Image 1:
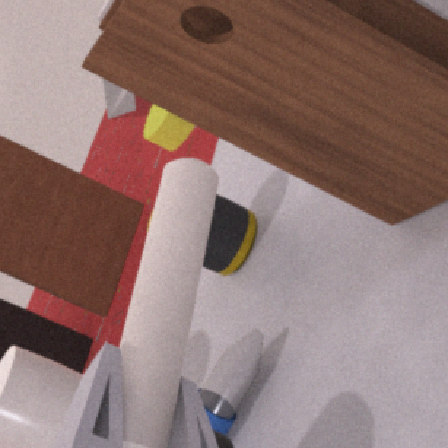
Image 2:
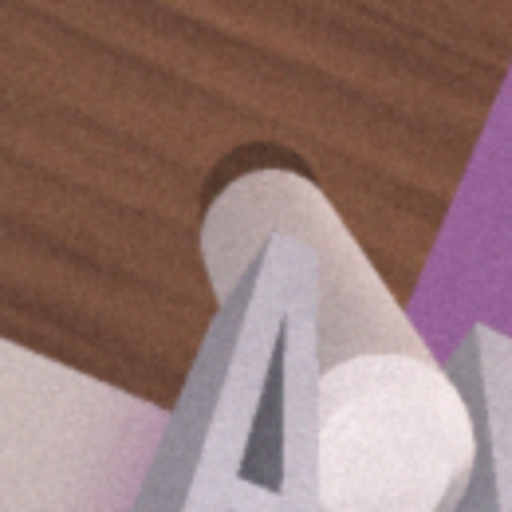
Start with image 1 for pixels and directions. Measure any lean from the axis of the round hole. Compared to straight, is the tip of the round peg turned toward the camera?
No
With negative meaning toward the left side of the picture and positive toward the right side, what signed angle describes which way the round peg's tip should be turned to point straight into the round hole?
+3.8°
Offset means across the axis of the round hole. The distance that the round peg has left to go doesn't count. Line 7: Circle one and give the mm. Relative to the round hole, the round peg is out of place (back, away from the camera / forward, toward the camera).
Back, away from the camera, 0.8 mm
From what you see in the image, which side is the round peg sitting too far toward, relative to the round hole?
The right
